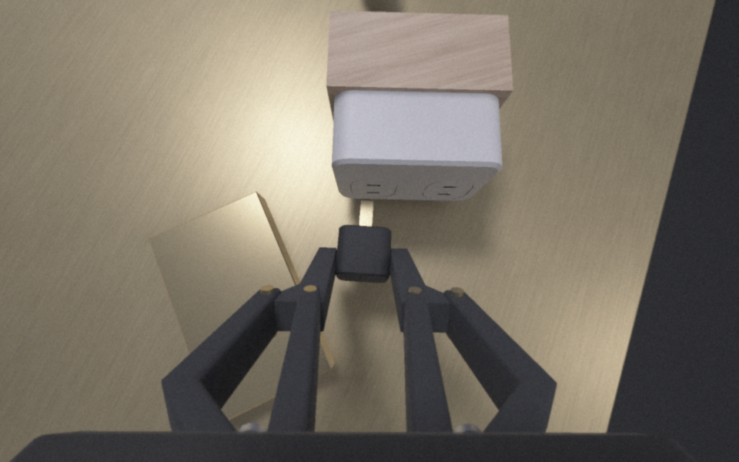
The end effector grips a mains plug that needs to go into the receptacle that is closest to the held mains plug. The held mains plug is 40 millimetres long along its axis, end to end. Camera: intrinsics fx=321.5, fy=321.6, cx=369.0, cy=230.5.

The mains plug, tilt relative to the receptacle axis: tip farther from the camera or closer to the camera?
farther
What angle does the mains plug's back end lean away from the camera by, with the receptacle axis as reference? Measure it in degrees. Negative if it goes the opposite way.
-6.3
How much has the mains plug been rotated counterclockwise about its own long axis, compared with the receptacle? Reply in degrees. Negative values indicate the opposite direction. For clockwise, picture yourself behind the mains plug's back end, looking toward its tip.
-0.7
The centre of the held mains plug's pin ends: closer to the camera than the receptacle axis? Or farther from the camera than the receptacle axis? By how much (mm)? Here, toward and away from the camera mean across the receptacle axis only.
closer, 0.1 mm
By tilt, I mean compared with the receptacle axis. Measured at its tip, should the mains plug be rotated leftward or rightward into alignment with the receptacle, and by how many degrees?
Leftward, 2.3°
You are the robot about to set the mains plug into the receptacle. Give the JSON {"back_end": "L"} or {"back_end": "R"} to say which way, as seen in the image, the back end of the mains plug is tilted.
{"back_end": "L"}
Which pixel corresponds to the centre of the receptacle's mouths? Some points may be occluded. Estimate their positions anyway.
(373, 189)
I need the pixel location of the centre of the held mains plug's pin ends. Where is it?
(367, 205)
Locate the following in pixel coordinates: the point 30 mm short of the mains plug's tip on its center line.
(363, 260)
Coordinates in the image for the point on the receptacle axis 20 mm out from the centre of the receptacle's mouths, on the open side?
(372, 225)
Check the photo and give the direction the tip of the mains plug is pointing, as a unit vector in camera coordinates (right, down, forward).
[0.06, -0.95, 0.29]
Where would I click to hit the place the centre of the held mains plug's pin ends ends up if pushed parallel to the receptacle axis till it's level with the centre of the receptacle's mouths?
(367, 188)
